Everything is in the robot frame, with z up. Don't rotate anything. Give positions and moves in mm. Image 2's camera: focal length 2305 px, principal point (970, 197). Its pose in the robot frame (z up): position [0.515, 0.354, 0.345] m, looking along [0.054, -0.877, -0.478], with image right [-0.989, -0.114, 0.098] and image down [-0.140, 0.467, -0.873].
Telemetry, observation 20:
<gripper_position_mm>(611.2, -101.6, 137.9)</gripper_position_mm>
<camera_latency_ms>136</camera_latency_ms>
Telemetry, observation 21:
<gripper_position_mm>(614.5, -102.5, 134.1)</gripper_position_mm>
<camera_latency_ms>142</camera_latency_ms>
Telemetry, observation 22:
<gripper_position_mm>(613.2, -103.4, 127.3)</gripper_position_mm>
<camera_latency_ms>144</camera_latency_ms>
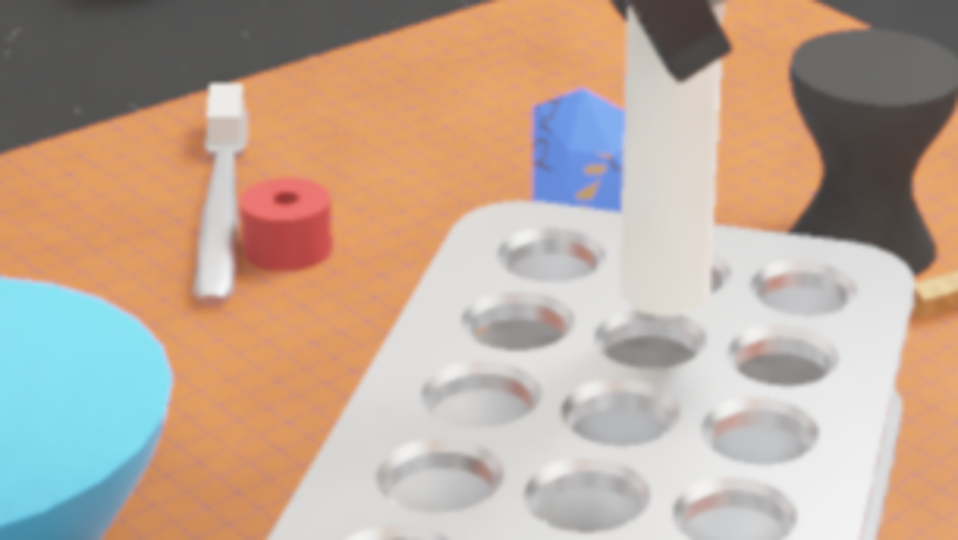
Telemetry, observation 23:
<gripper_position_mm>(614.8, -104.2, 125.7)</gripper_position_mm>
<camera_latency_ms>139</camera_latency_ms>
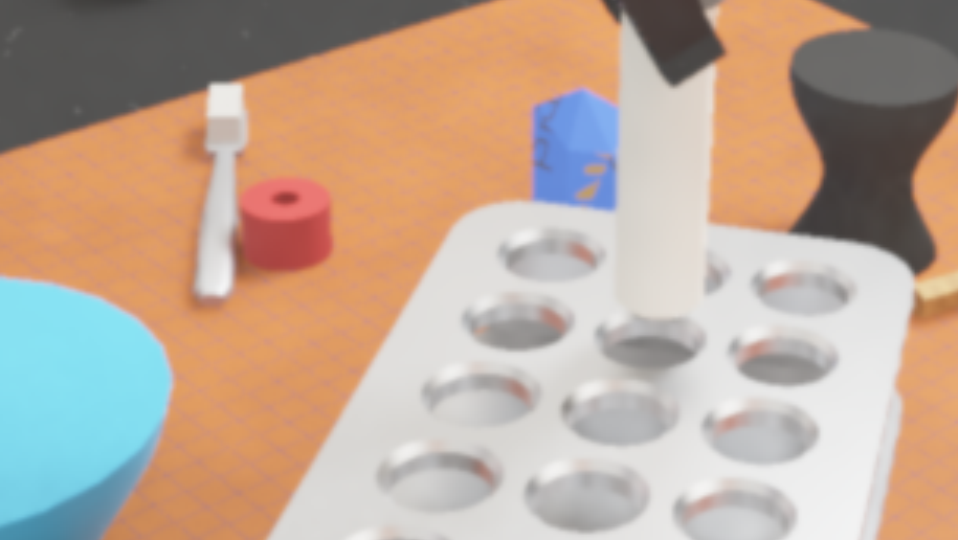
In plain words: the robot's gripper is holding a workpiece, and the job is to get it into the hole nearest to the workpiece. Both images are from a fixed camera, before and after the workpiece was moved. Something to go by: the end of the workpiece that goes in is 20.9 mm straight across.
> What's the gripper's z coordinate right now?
125.7 mm
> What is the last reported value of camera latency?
139 ms
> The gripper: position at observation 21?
(614.5, -102.5, 134.1)
